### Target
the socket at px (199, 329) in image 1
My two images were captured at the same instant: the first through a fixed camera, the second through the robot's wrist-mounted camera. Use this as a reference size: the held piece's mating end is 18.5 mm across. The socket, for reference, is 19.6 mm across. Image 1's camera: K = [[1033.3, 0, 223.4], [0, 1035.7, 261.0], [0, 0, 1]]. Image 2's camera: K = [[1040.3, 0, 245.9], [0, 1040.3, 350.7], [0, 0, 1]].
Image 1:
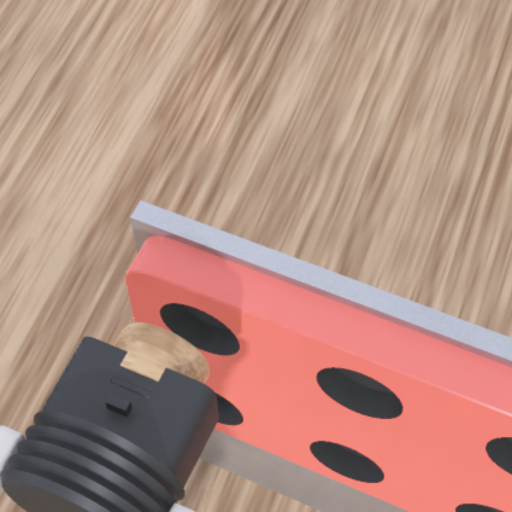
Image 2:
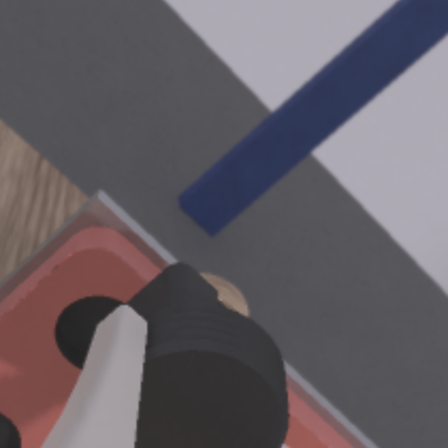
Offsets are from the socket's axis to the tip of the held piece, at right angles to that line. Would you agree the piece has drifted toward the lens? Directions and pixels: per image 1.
Yes
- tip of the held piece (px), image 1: [167, 350]
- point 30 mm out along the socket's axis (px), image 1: [136, 447]
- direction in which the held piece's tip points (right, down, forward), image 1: [0.42, -0.78, 0.46]
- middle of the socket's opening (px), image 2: [100, 335]
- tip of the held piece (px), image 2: [200, 314]
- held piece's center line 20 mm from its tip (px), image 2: [198, 370]
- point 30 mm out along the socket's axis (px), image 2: [84, 416]
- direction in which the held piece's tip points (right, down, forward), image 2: [-0.02, -0.52, 0.85]
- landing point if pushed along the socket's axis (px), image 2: [202, 270]
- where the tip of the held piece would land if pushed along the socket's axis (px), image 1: [208, 273]
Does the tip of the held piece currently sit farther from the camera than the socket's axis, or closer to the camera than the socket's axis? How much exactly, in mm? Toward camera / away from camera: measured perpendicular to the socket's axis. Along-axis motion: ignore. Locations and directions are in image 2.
19 mm closer
